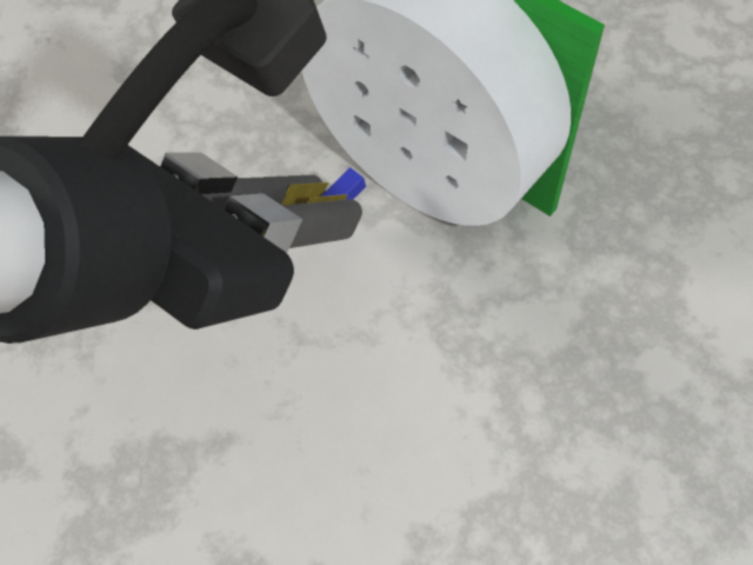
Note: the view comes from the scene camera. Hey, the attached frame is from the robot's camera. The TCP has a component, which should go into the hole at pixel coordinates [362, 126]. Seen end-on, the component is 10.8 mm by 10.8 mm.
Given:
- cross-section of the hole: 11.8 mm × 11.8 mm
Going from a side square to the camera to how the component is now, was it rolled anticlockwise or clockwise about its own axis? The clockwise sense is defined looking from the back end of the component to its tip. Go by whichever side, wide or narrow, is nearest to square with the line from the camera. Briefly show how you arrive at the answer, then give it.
Across its tip, its midline runs from (350, 171) to (365, 182)
Square to the camera, that would run from (350, 169) to (365, 184)
So it's rolled about 27° anticlockwise
=> Anticlockwise
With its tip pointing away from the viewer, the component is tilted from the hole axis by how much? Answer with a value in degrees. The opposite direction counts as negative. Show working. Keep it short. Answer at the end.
Tip at (358, 177)
10 mm back along its center line: (344, 190)
If it were straight, that would be at (346, 189)
The difference has a component of 1.5 px away from the viewer
At about 0.85 px/mm, that's 1.5 / 0.85 = 1.8 mm
Its back end leans asin(1.8 / 10) = 10° that way, so its tip points toward the viewer
=> -10
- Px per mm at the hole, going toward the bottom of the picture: 1.9
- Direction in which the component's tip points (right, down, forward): [0.68, -0.70, 0.23]
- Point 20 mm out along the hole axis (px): (338, 149)
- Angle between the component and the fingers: 53 deg
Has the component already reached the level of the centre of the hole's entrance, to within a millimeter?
No
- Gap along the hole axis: 22.9 mm
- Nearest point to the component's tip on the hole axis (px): (334, 153)
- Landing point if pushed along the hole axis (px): (385, 150)
